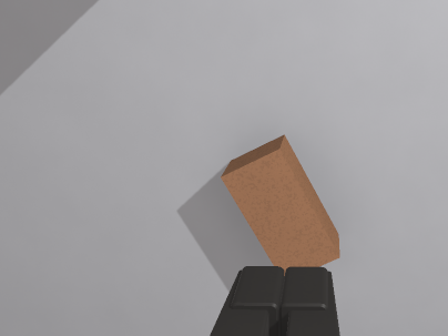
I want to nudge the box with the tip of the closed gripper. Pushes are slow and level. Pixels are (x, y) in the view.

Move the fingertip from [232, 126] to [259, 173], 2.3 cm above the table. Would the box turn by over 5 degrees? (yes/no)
no
